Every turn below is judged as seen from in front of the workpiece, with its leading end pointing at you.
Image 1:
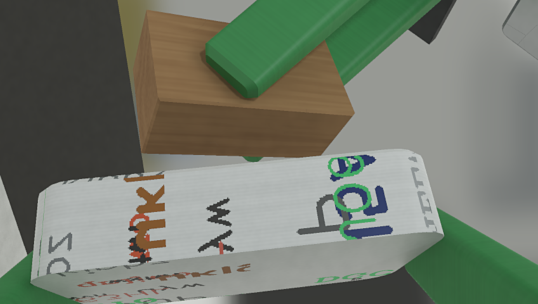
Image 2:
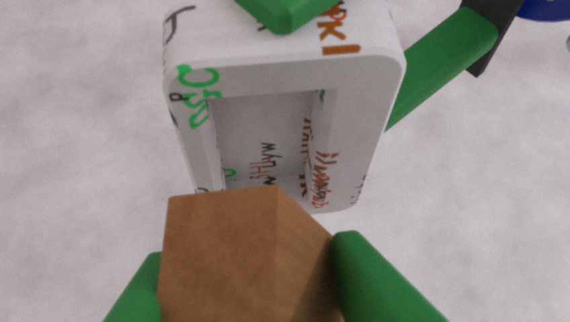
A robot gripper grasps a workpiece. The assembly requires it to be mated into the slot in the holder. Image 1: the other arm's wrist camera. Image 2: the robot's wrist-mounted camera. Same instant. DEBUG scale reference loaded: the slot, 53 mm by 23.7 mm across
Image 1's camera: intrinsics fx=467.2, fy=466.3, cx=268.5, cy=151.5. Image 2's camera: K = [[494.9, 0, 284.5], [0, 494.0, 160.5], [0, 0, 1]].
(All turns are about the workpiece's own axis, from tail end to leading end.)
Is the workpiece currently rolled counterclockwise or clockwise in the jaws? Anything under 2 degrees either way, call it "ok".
Clockwise
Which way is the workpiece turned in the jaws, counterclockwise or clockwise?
Clockwise
